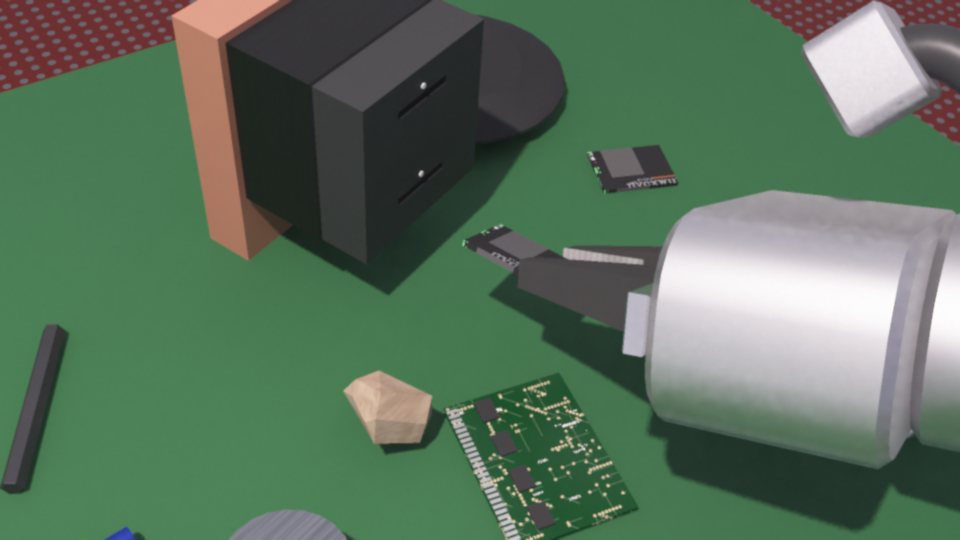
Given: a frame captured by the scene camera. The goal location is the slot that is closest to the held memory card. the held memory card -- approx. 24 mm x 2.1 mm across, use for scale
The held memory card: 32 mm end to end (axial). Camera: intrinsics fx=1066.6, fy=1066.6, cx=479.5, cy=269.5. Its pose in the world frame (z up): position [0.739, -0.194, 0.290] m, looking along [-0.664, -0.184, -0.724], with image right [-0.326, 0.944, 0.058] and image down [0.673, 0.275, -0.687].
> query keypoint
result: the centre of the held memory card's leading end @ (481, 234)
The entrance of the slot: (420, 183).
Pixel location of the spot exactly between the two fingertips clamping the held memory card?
(545, 265)

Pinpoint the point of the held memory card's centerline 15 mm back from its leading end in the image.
(519, 254)

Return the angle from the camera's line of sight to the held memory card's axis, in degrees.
68°

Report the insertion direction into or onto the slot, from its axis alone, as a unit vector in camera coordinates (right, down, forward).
[-0.82, -0.45, 0.36]

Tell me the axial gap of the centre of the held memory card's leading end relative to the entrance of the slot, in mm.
28.8 mm

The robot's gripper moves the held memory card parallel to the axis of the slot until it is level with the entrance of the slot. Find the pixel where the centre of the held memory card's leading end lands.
(411, 197)

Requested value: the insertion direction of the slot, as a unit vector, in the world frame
[-0.27, -0.96, 0.00]

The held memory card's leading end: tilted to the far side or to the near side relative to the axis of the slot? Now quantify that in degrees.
0°

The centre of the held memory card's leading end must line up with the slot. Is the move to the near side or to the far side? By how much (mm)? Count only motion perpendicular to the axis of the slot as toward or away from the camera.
Far side, 1.3 mm

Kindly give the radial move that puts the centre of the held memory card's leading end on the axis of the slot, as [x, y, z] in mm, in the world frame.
[-4.8, 1.4, 2.7]

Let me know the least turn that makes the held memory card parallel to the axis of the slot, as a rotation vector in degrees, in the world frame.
[0, 0, 0]

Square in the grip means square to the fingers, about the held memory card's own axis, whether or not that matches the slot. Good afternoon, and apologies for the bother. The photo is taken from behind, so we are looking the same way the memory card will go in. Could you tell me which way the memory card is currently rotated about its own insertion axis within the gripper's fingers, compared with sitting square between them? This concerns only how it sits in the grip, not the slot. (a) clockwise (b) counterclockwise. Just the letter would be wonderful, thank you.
b

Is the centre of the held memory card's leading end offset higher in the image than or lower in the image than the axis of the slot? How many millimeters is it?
Lower, 5.5 mm

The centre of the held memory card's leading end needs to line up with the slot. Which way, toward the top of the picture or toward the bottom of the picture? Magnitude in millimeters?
Up, 5.5 mm

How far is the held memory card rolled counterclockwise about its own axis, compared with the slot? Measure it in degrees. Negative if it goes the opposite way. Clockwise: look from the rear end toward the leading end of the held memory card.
-24

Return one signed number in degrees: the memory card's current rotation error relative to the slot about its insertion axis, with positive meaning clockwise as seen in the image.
24

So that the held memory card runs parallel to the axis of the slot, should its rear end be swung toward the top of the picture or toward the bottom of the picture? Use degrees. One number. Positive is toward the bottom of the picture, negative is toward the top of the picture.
0
